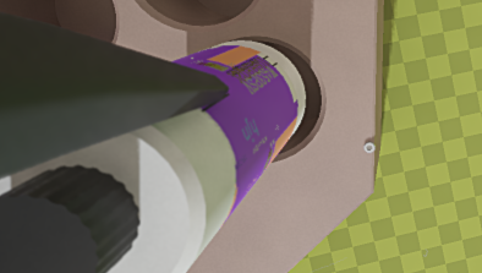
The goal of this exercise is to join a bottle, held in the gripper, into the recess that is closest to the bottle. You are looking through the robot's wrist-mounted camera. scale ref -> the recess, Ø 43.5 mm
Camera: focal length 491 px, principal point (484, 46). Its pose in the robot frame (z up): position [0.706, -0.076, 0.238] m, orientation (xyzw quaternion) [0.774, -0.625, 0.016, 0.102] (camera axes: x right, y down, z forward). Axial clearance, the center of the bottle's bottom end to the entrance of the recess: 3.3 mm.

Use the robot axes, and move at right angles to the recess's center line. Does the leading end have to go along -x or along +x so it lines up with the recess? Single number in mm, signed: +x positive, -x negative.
-2
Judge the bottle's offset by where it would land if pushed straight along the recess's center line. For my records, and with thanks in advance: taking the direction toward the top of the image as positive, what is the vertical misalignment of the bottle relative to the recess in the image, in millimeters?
+2 mm
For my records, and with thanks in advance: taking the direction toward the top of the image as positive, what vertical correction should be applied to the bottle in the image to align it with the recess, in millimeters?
-2 mm
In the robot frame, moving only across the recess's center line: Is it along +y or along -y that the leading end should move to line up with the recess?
-y
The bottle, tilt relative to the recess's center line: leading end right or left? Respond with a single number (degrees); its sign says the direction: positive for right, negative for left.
1
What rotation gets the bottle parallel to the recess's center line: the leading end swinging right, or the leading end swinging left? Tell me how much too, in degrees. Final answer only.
1 degree left
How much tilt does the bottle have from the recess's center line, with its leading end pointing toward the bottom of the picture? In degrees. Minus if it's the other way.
0
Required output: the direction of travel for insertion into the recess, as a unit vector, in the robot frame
[0.00, 0.00, -1.00]
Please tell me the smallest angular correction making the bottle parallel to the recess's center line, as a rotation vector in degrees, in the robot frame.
[1, 1, 0]
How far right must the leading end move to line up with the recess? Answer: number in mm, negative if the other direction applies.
3
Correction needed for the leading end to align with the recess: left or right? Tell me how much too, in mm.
3 mm right
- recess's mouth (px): (258, 101)
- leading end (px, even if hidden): (246, 97)
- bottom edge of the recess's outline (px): (262, 158)
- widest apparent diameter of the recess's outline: 127 px
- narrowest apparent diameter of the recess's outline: 116 px
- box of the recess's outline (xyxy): [193, 41, 320, 158]
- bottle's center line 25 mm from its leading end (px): (218, 117)
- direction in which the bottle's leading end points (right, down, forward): [-0.13, -0.15, 0.98]
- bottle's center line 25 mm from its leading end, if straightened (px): (220, 116)
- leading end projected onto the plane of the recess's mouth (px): (249, 94)
